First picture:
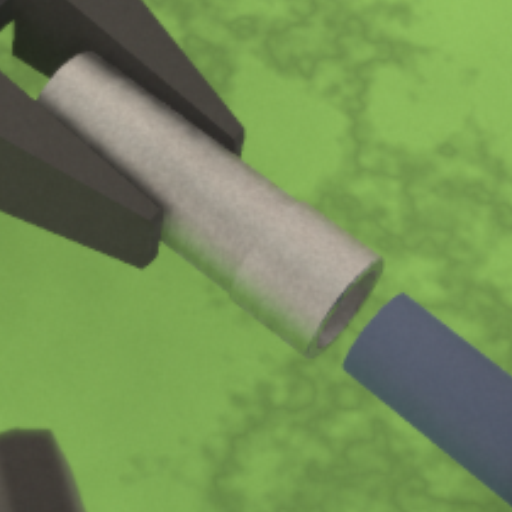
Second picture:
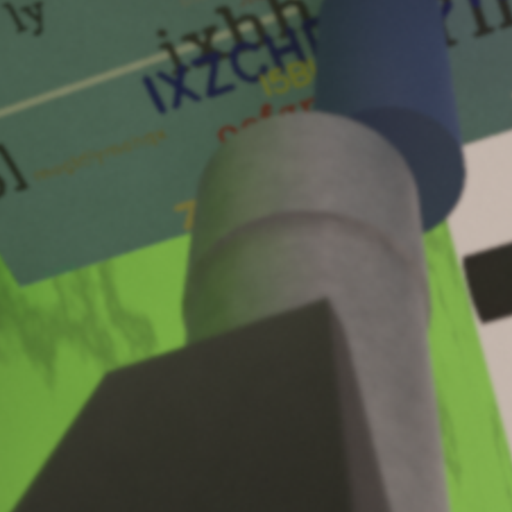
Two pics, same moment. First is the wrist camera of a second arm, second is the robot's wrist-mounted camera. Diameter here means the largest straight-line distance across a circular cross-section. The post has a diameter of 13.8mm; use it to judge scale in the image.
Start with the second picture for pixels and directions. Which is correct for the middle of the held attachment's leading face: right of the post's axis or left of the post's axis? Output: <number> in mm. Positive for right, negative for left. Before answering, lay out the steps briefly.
Leading end at [307, 207], post at [387, 176]
Gap along the axis ≈ 6.4 mm
Pushed straight on, it lands at [309, 169]
Its miss has a component of 78.6 px left
Scale that way ≈ 11.41 px/mm
Offset = 78.6 / 11.41 = 6.9 mm
Final answer: -6.9
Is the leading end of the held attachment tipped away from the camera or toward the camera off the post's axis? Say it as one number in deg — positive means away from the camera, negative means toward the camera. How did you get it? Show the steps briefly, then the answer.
If it were straight, the held attachment would be seen about 32° from end-on
It's seen about 33° from end-on
Its tail end leans 33 - 32 = 1° away from the camera, so its leading end points toward the camera
Final answer: -1
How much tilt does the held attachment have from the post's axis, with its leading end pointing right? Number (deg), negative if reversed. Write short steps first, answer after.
Leading end at [307, 207]
10 mm back along its center line: [307, 279]
If it were straight, that would be at [303, 276]
The difference has a component of 3.9 px right
At about 13.11 px/mm, that's 3.9 / 13.11 = 0.3 mm
Its tail end leans asin(0.3 / 10) = 2° that way, so its leading end points left
Final answer: -2
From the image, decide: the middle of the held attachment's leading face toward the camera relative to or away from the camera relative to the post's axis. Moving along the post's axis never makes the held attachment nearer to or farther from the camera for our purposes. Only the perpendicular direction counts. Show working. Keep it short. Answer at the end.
The second picture: leading end at [307, 207], post at [387, 176]
The first picture: leading end at [346, 309], post at [374, 331]
Let g be the gap along the axis, d the offset away from the second picture's camera, and s the offset to the right in the second picture
s ≈ -6.9 mm
In the second picture it looks 2.2 mm out along the axis: 0.5 g + 0.86 d + 0.05 s = 2.2
In the first picture it looks 4.9 mm out along the axis: 0.98 g + 0.02 d + 0.19 s = 4.9
Solving: g = 6.4 mm, d = -0.7 mm
Final answer: toward
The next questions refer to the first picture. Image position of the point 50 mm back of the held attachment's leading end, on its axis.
[87, 115]
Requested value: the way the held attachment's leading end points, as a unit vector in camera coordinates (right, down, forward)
[0.72, 0.55, -0.42]
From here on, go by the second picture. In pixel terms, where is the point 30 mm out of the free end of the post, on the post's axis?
[399, 401]
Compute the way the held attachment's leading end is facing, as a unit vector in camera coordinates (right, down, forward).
[-0.04, -0.57, 0.82]
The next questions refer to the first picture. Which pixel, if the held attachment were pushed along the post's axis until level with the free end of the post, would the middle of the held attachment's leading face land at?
[382, 337]
